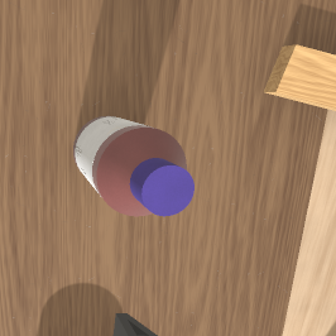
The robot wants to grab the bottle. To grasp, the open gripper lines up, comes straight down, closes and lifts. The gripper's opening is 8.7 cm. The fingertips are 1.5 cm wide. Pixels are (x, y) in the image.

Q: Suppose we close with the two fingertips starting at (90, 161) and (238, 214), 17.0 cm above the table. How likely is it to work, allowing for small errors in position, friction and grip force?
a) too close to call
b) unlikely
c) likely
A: a
